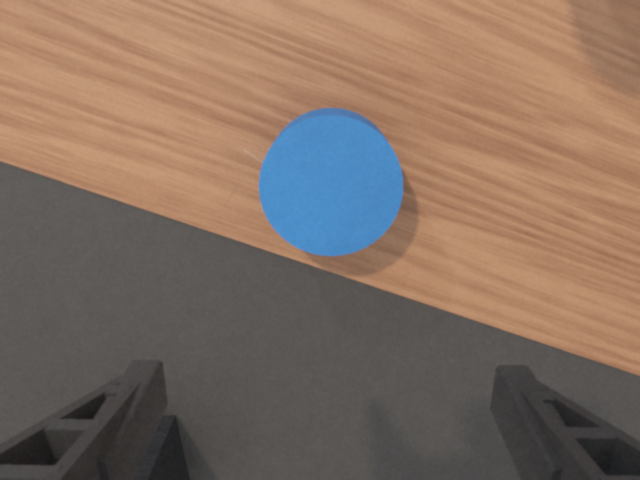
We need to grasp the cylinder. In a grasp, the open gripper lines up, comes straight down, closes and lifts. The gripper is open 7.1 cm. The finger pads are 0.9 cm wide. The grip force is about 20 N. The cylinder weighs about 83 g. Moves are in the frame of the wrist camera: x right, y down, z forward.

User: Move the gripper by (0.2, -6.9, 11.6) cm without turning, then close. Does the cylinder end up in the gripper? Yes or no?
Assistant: Yes

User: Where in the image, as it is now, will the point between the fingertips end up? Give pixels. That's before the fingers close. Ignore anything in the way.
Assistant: (327, 157)
